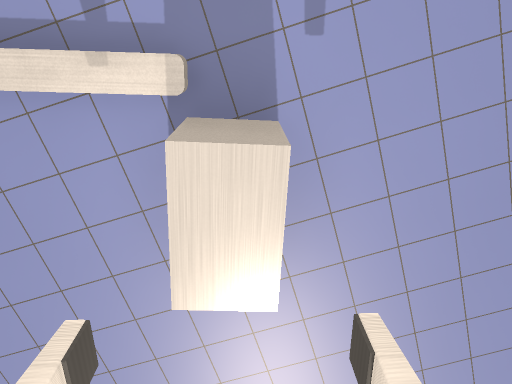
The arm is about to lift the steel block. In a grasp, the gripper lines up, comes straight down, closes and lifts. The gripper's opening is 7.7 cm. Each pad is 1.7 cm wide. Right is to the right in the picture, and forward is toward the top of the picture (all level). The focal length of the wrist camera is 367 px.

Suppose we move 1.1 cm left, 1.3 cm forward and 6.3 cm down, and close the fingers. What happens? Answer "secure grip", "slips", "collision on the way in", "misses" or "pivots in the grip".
secure grip
